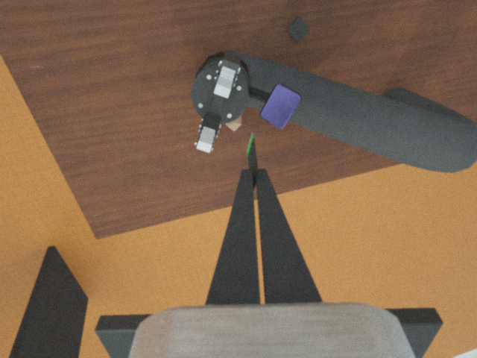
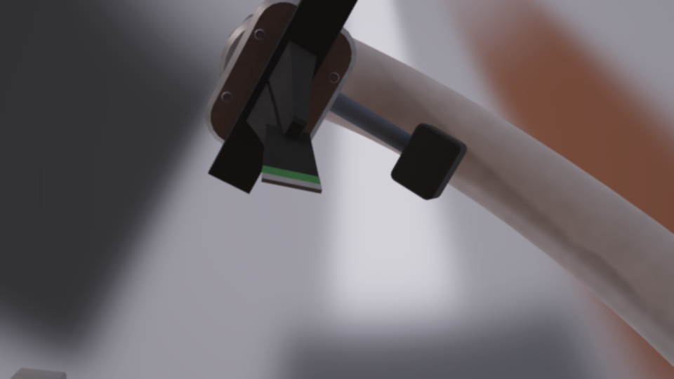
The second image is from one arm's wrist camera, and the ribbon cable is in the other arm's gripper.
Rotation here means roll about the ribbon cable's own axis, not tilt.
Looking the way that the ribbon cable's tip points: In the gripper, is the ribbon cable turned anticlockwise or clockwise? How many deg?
clockwise, 17 deg
